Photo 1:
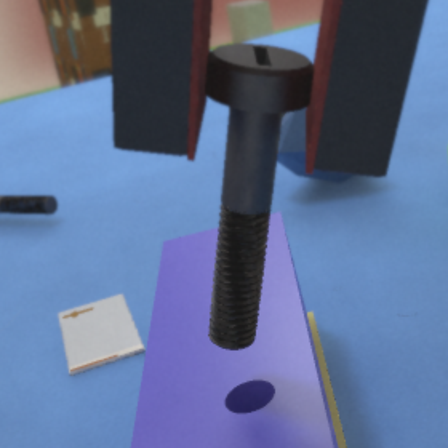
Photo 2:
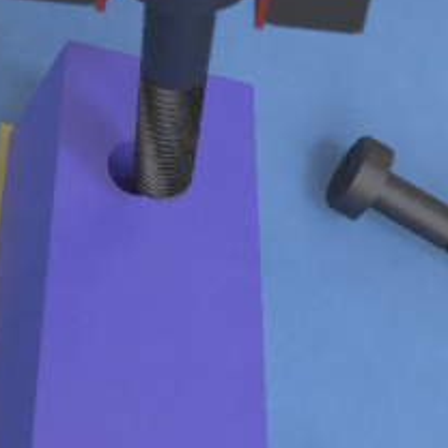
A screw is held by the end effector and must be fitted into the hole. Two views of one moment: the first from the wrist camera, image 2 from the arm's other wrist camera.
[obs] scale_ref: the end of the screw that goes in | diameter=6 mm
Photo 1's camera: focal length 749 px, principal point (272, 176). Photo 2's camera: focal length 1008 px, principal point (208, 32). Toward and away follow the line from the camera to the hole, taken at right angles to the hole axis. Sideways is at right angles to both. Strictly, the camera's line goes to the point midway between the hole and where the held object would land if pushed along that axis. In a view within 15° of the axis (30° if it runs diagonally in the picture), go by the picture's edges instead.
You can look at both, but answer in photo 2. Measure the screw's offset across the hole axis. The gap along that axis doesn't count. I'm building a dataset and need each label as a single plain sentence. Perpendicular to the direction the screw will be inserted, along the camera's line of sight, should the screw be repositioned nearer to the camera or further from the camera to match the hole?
It should be repositioned further from the camera.
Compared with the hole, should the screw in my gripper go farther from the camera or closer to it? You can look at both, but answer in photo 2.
It should go farther from the camera.
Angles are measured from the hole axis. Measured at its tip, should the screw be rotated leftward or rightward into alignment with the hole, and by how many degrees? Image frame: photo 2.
Leftward, 18.8°
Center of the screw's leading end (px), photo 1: (231, 336)
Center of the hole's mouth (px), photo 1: (249, 396)
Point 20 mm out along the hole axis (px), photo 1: (206, 250)
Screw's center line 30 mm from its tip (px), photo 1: (256, 104)
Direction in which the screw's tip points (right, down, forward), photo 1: [-0.11, 0.91, 0.39]
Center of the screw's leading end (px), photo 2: (162, 176)
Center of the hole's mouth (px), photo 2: (135, 168)
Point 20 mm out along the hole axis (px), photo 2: (216, 75)
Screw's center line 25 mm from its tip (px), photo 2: (180, 11)
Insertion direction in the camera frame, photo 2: [-0.42, 0.53, 0.74]
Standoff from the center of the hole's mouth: 6.3 mm
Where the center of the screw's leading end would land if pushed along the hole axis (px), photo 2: (138, 202)
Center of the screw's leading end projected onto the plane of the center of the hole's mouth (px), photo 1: (244, 379)
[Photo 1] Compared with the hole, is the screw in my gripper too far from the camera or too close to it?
It's too far from the camera.
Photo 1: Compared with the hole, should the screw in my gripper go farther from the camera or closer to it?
It should go closer to the camera.
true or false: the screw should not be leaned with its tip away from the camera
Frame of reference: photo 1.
true
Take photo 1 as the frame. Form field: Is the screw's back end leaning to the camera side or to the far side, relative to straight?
The back end leans 7.7° to the camera side.
